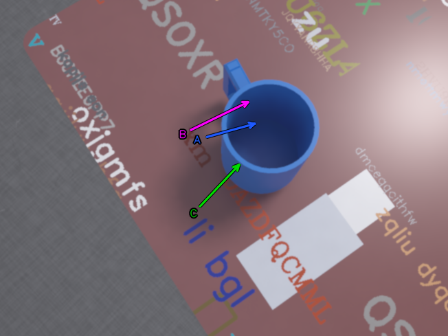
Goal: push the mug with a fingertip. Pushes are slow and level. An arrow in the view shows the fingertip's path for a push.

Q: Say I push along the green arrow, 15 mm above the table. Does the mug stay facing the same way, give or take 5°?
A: Yes.
